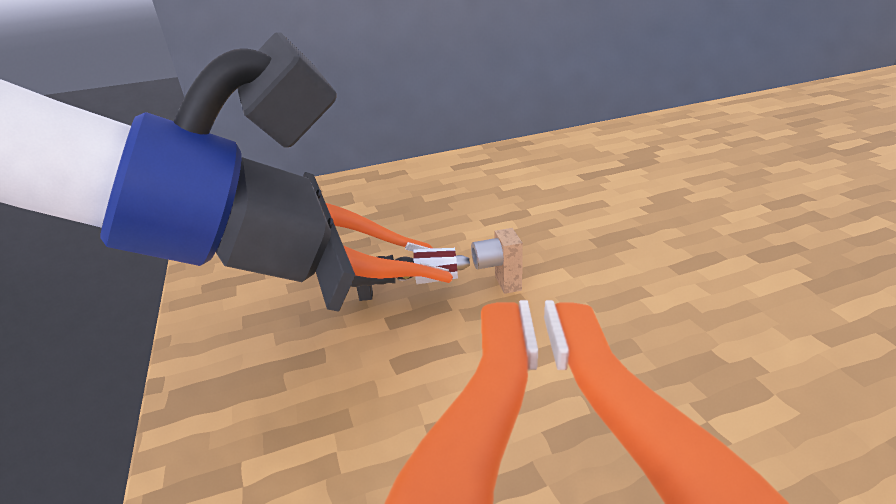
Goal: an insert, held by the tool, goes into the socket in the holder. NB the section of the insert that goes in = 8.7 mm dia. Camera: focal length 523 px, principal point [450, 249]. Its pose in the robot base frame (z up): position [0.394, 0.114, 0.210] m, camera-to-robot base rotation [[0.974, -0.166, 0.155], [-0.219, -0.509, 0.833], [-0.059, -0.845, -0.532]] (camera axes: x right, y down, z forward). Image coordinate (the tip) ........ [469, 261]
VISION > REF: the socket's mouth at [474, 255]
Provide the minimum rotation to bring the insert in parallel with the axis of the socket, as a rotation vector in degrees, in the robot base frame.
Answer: [0, 1, 9]

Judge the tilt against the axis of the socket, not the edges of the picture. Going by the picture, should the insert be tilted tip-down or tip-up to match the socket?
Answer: tip-up

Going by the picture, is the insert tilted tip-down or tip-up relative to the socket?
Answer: tip-down

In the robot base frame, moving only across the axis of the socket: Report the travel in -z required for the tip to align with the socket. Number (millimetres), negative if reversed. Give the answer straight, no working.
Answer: -5

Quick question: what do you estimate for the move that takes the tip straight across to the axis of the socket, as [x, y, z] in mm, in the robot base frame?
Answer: [0.0, -2.0, 4.7]

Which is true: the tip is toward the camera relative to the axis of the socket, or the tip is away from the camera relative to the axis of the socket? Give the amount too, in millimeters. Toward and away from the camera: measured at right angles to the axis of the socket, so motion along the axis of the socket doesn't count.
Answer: Can't tell exactly from this view: probably between 1 mm away and 13 mm away. I'd look again from closer, or from another side.

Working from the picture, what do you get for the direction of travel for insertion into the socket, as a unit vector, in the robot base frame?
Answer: [1.00, 0.00, 0.00]

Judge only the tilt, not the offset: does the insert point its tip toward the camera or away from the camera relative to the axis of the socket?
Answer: Toward

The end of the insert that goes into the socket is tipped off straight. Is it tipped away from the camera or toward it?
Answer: toward

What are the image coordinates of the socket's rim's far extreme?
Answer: [472, 256]

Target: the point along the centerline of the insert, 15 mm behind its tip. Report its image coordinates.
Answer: [443, 264]

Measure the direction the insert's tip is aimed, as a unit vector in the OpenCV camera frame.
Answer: [1.00, -0.09, 0.02]

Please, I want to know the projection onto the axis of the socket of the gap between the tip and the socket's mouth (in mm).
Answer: 3 mm

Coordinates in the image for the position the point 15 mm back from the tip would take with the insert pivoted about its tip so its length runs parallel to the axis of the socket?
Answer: [443, 266]

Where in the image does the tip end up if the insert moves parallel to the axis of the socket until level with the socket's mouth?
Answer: [473, 261]
